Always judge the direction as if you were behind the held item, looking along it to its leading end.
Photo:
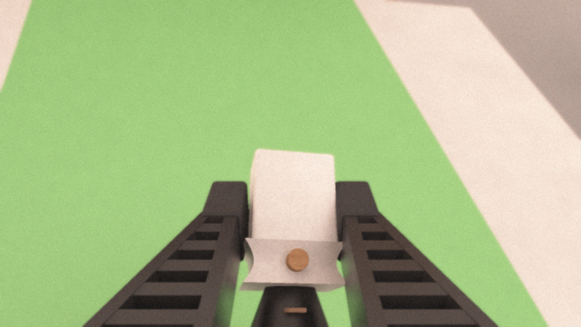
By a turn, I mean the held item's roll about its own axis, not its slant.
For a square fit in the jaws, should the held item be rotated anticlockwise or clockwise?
Anticlockwise
